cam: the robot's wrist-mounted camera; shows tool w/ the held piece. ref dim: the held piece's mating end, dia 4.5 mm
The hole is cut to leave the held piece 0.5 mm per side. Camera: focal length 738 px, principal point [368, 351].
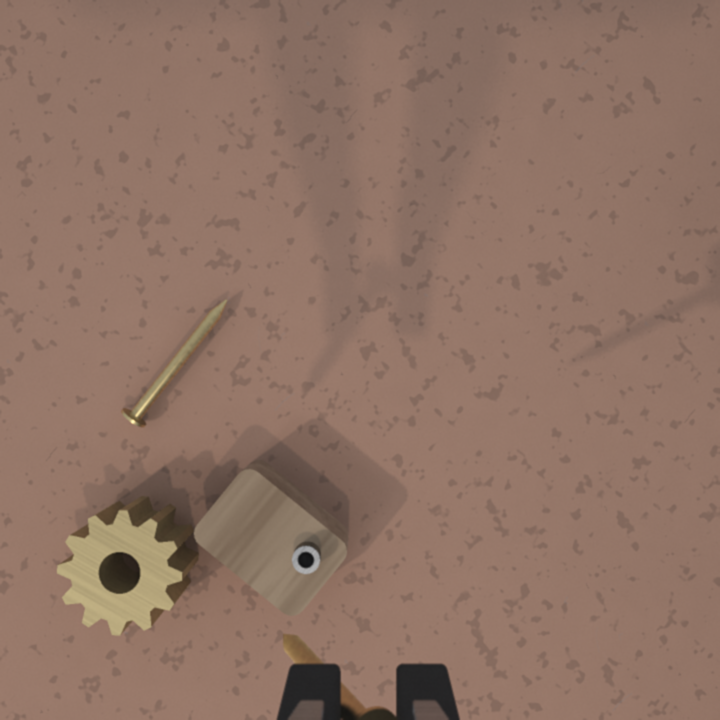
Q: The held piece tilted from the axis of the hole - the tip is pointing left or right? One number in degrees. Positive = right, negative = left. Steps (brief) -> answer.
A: Tip at [284, 634]
30 mm back along its center line: [327, 684]
If it were straight, that would be at [266, 692]
The difference has a component of 55.9 px right
At about 4.98 px/mm, that's 55.9 / 4.98 = 11.2 mm
Its back end leans asin(11.2 / 30) = 22° that way, so its tip points left
Answer: -22
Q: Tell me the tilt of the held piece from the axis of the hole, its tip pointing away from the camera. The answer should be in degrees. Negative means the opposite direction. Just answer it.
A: 8
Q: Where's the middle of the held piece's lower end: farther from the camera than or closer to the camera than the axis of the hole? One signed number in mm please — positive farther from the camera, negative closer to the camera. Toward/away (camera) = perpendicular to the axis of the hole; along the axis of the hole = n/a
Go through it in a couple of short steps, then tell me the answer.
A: Tip at [284, 634], hole at [305, 560]
Gap along the axis ≈ 62.1 mm
Pushed straight in, it lands at [305, 561]
Its miss has a component of 1.4 px farther from the camera
Scale that way ≈ 3.09 px/mm
Offset = 1.4 / 3.09 = 0.5 mm
Answer: 0.5
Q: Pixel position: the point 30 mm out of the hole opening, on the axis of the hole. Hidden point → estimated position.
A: [297, 589]
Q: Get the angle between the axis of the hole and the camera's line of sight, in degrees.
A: 16°
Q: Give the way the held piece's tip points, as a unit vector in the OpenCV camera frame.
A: [-0.40, 0.02, 0.92]
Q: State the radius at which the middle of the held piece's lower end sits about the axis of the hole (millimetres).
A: 0.5 mm
